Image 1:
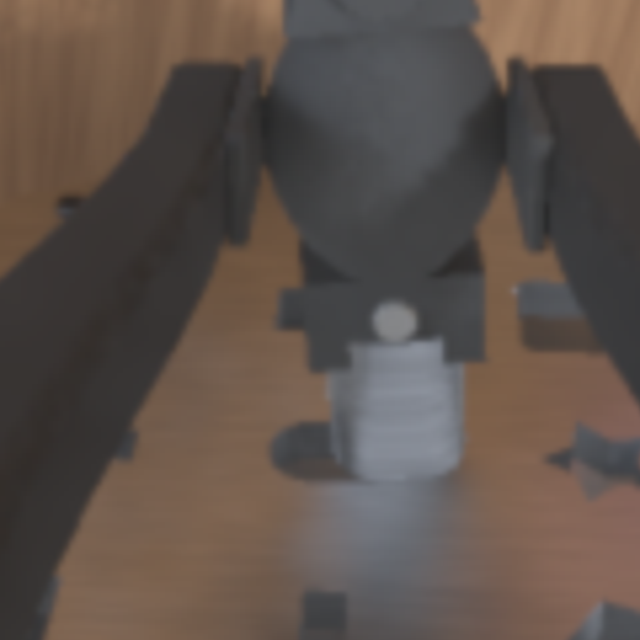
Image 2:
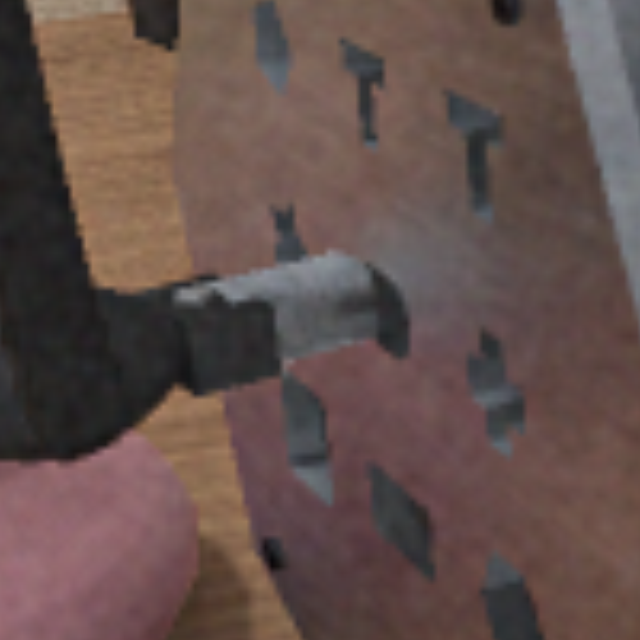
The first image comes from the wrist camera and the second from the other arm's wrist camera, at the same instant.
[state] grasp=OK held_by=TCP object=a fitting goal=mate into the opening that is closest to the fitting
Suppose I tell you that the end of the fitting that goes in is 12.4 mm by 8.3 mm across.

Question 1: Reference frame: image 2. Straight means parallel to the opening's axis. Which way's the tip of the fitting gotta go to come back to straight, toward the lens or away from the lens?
Toward

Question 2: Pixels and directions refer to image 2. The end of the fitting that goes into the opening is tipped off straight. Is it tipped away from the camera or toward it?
away

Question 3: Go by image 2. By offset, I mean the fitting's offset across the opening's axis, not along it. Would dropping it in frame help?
Yes

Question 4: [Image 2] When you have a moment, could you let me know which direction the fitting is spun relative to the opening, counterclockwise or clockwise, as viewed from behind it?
Counterclockwise

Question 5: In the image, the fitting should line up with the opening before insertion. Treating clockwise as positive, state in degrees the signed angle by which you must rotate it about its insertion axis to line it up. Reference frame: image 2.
+5°

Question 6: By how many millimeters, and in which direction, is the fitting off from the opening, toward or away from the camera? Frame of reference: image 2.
5.6 mm away from the camera

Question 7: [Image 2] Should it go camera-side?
Yes.

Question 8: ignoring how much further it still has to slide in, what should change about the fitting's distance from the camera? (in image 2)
make it closer
